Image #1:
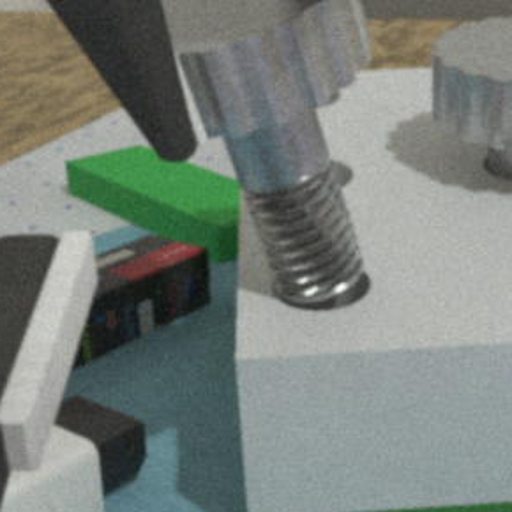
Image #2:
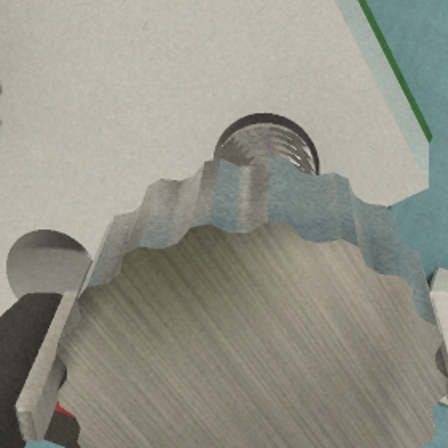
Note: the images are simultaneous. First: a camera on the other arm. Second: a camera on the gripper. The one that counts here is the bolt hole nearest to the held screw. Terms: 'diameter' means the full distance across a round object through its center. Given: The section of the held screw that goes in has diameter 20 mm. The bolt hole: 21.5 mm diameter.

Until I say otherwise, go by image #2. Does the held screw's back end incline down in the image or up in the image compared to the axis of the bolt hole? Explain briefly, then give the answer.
Leading end at (265, 168)
50 mm back along its center line: (256, 320)
If it were straight, that would be at (194, 259)
The difference has a component of 61.5 px down in the image
At about 6.73 px/mm, that's 61.5 / 6.73 = 9.1 mm
Its back end leans asin(9.1 / 50) = 10° that way, so its leading end points up in the image
Answer: down

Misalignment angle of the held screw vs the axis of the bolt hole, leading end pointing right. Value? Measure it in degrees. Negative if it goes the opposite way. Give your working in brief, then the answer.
Leading end at (265, 168)
50 mm back along its center line: (256, 320)
If it were straight, that would be at (194, 259)
The difference has a component of 57.9 px right
At about 7.12 px/mm, that's 57.9 / 7.12 = 8.1 mm
Its back end leans asin(8.1 / 50) = 9° that way, so its leading end points left
Answer: -9
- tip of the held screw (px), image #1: (321, 276)
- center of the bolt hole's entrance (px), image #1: (321, 284)
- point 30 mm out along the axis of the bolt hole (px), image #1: (315, 157)
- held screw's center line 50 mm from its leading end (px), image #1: (250, 69)
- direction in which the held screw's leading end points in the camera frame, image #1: [0.26, 0.84, 0.47]
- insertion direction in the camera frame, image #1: [0.02, 0.91, 0.42]
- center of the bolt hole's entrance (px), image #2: (265, 167)
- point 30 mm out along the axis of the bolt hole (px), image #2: (230, 212)
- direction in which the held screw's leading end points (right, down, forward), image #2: [0.00, -0.51, 0.86]
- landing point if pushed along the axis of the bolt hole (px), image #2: (267, 166)
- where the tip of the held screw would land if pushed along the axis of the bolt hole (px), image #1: (321, 285)
